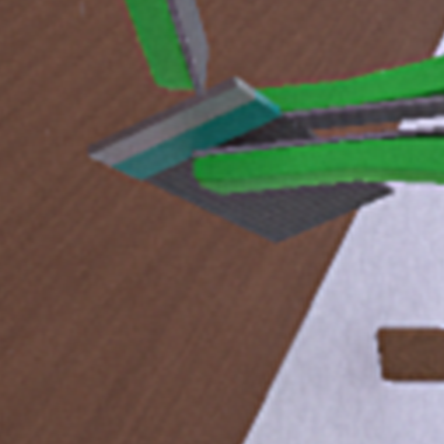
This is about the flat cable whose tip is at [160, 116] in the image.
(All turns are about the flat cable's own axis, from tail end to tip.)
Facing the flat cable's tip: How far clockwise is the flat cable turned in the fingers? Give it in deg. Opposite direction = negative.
-12
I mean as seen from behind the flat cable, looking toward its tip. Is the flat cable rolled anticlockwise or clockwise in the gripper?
Clockwise
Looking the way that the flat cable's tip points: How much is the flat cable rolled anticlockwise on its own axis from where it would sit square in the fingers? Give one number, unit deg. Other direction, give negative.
-12
